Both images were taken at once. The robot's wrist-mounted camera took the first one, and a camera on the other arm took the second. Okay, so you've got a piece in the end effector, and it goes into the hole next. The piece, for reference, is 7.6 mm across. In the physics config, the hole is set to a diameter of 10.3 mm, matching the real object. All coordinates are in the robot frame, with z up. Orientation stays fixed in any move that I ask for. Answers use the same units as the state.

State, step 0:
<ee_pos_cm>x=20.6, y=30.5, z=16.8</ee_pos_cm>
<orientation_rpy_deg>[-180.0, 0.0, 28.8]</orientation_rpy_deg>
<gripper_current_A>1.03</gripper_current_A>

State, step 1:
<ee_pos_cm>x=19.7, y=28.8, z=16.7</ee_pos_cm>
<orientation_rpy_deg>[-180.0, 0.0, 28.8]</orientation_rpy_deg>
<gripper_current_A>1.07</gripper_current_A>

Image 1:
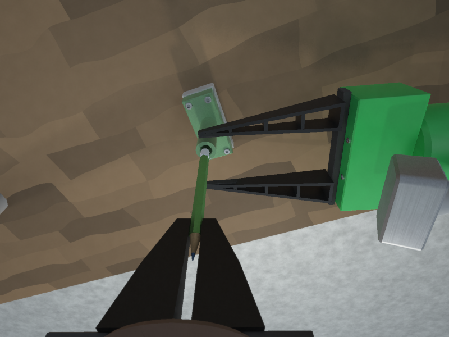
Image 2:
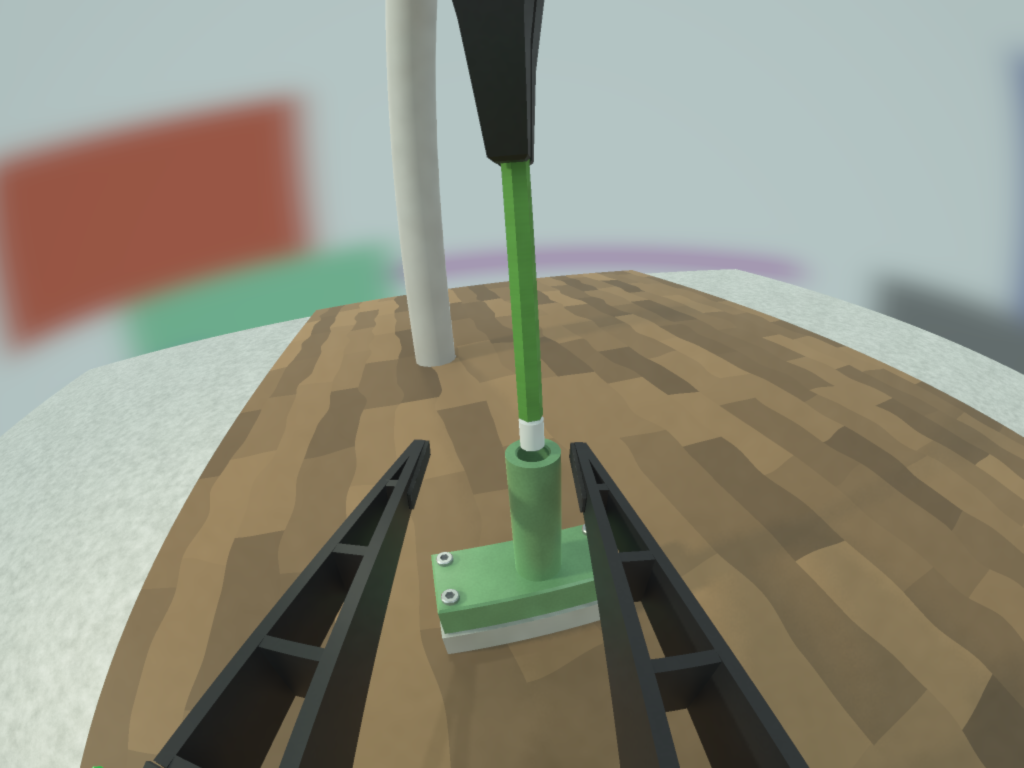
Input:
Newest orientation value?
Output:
[-180.0, 0.0, 28.8]

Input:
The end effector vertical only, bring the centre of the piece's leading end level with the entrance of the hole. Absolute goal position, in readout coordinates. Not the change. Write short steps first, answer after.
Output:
Now at x=19.7, y=28.8, z=16.7
Move by x=0.0, y=0.0, z=-0.1
x: 19.7 + 0.0 = 19.7
y: 28.8 + 0.0 = 28.8
z: 16.7 - 0.1 = 16.6
Answer: x=19.7, y=28.8, z=16.6

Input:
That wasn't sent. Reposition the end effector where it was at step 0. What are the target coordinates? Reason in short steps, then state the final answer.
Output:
Now at x=19.7, y=28.8, z=16.7
Move by x=0.9, y=1.7, z=0.1
x: 19.7 + 0.9 = 20.6
y: 28.8 + 1.7 = 30.5
z: 16.7 + 0.1 = 16.8
Answer: x=20.6, y=30.5, z=16.8
